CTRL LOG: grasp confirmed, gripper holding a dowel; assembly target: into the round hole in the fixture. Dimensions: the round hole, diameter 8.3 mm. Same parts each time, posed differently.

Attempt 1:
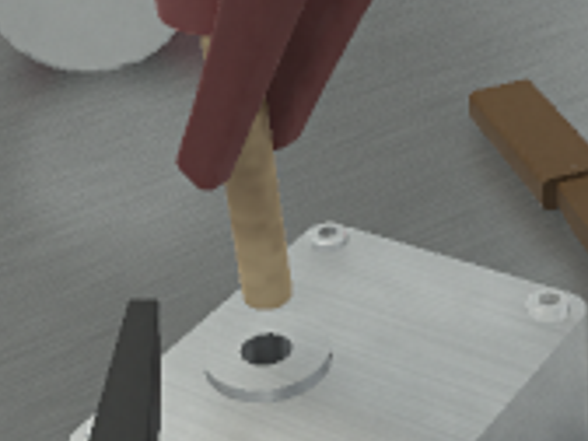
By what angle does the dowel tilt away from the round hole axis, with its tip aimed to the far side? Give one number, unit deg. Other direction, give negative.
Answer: 2.3

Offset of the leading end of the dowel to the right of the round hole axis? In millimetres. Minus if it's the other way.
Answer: 1.5

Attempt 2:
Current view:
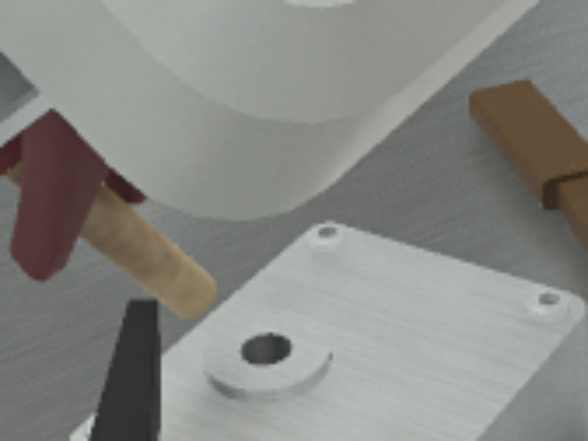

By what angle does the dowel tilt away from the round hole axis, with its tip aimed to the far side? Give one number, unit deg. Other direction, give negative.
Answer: 21.2

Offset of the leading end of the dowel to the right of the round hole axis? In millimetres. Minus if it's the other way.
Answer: -9.8

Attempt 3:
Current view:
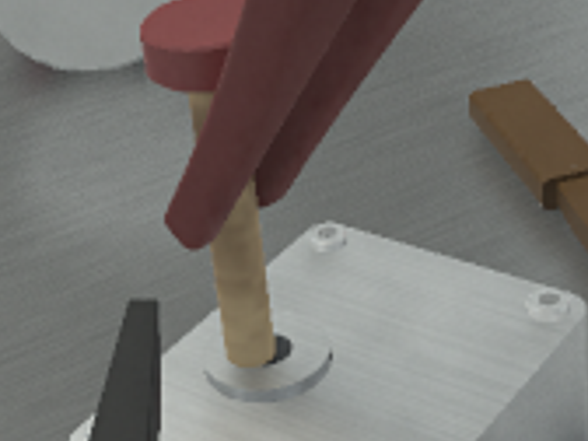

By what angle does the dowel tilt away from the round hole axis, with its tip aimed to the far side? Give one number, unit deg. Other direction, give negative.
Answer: -0.6

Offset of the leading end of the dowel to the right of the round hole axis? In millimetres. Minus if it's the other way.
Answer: -2.5

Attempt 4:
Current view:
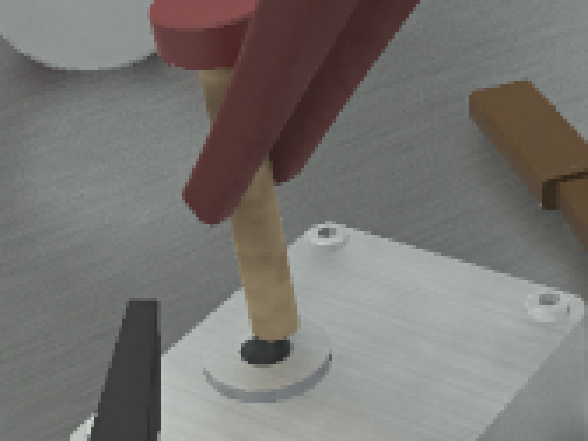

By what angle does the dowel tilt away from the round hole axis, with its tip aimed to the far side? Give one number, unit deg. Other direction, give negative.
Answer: -1.3

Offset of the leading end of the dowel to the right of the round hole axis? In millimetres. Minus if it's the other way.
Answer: 2.0

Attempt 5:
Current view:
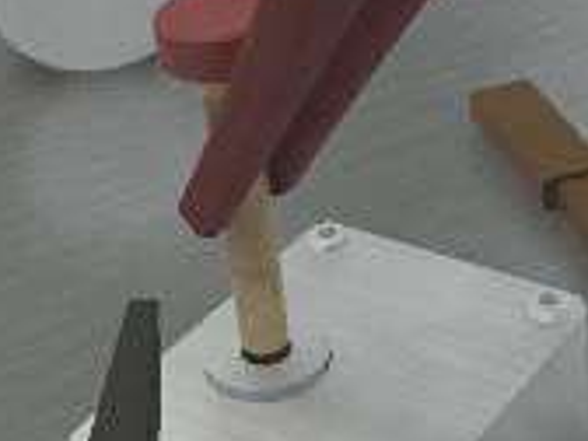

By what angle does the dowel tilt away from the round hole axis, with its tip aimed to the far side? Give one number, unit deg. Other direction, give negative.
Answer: 0.0

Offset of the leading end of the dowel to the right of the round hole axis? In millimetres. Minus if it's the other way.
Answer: 0.0

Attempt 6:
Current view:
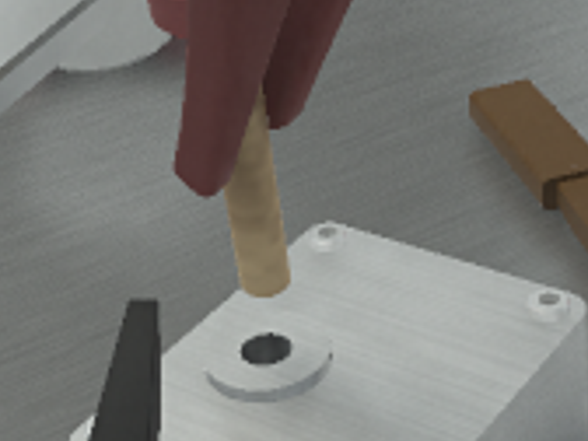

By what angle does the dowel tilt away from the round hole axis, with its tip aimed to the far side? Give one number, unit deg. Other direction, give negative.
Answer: 8.2

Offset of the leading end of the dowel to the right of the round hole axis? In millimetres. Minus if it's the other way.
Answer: 1.4

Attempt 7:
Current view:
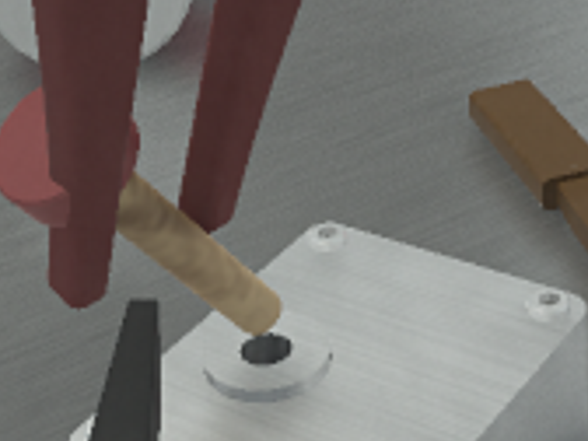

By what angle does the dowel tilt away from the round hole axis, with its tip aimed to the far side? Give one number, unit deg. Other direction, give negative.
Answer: 25.6

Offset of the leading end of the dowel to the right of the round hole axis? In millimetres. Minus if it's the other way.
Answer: -0.3

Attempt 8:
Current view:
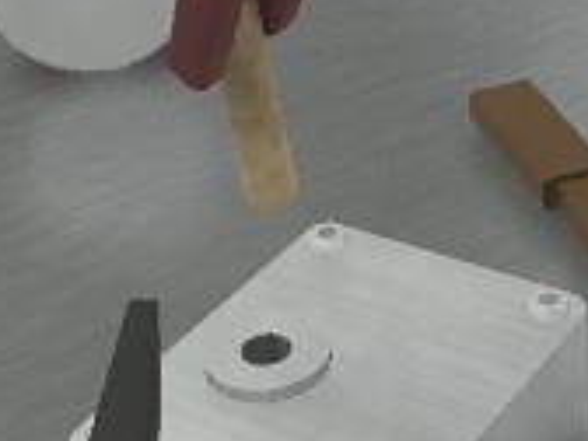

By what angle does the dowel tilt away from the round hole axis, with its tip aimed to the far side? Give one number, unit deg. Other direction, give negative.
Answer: 3.9

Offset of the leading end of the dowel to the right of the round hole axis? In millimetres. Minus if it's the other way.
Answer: 4.1
